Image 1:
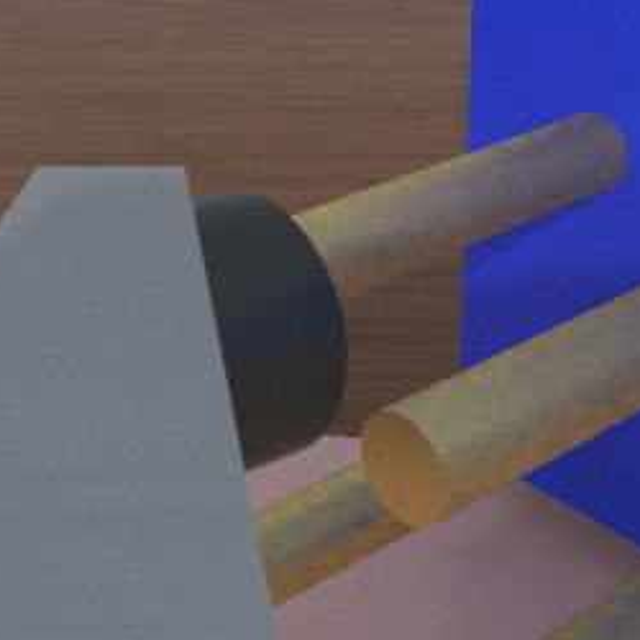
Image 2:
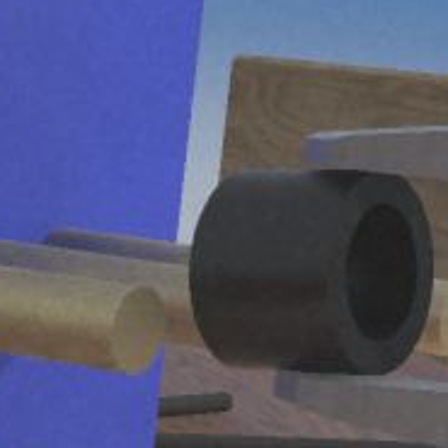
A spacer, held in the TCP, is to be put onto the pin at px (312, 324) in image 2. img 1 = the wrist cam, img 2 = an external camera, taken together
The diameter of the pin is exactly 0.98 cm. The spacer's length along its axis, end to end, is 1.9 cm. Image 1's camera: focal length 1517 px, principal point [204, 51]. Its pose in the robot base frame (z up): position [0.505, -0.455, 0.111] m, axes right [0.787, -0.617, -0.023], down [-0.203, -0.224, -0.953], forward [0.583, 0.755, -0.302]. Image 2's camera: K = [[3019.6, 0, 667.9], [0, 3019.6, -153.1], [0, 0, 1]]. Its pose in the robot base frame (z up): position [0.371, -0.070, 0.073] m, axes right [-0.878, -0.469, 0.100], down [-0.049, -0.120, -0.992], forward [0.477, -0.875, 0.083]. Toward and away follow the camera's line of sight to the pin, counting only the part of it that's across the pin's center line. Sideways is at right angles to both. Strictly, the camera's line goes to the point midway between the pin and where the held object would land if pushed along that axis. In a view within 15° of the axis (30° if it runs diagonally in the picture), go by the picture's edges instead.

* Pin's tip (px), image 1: [402, 469]
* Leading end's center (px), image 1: [254, 321]
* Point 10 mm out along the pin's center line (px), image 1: [310, 516]
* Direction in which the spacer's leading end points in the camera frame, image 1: [0.76, -0.12, 0.63]
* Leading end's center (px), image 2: [245, 269]
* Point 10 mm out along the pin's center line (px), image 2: [380, 335]
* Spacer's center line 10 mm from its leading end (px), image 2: [317, 270]
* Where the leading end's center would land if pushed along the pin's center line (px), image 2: [236, 267]
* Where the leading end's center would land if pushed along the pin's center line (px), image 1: [265, 316]
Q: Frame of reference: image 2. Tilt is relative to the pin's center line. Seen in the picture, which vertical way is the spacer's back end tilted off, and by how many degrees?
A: Up, 6°
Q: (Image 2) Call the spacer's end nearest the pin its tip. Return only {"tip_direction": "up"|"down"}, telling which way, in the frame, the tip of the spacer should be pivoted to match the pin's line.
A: {"tip_direction": "up"}
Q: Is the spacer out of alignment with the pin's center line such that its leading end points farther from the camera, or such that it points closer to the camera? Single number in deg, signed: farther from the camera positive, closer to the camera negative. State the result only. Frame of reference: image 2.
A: -1
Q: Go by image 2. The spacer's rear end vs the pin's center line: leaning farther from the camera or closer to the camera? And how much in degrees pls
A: 1° farther
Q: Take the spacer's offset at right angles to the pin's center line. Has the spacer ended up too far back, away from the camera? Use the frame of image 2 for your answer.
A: No
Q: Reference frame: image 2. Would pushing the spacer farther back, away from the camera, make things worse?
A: No
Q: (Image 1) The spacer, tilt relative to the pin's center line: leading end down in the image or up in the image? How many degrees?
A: 3° down
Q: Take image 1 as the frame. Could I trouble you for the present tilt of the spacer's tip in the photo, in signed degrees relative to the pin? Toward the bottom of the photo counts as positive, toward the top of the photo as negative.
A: +3°
